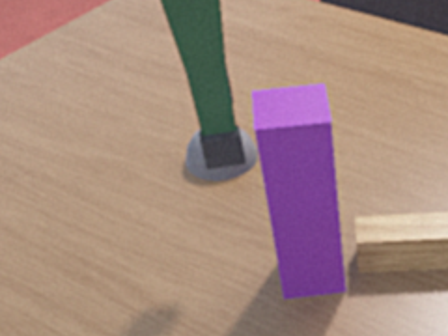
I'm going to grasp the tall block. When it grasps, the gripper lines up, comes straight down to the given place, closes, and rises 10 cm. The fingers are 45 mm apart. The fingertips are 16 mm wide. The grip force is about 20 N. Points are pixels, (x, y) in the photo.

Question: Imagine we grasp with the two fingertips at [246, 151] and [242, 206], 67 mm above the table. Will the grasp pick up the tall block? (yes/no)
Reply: no
